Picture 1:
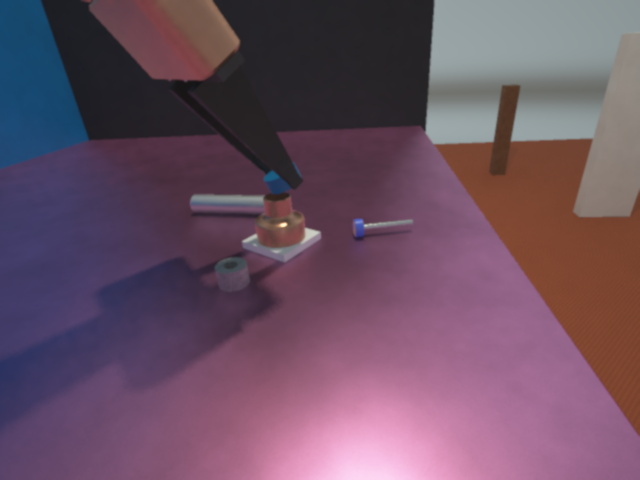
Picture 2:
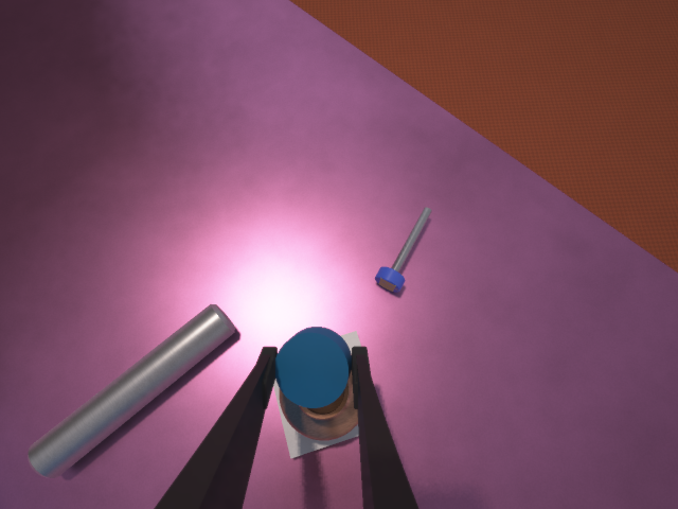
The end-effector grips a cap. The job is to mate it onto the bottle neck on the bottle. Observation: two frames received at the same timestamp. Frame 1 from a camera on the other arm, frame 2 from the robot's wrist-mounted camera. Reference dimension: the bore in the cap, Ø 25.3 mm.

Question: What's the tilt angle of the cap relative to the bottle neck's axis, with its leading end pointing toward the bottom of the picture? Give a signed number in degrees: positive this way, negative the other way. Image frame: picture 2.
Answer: -20
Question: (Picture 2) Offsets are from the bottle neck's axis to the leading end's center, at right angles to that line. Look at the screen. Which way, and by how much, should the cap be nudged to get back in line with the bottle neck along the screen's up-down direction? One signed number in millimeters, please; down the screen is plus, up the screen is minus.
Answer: +12 mm
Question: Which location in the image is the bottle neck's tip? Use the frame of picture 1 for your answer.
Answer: [276, 196]
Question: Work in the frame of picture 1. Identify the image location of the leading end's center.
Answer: [286, 184]
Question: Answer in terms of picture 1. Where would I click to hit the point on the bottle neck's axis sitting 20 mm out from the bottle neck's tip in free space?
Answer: [273, 173]
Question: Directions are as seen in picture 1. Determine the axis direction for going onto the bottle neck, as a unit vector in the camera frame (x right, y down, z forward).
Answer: [0.06, 0.89, 0.46]
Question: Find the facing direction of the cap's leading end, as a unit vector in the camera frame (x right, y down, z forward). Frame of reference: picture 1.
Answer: [0.42, 0.77, 0.49]
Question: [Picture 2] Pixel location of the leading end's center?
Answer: [317, 361]
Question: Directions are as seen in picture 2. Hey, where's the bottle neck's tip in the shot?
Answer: [322, 390]
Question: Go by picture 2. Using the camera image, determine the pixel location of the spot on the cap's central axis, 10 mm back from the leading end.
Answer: [312, 367]
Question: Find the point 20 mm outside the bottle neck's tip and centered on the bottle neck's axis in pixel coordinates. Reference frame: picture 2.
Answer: [320, 389]
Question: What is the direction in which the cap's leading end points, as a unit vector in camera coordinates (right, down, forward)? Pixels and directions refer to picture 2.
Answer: [0.14, -0.01, 0.99]
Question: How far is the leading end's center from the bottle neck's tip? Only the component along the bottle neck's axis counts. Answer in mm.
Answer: 7 mm
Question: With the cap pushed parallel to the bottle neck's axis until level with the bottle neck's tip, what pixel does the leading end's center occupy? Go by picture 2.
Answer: [318, 362]
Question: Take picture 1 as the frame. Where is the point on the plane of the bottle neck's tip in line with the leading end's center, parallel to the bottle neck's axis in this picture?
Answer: [287, 192]
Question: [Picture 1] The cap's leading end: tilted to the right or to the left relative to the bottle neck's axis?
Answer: right
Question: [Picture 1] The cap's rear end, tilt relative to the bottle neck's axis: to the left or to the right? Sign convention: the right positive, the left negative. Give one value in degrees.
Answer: -21
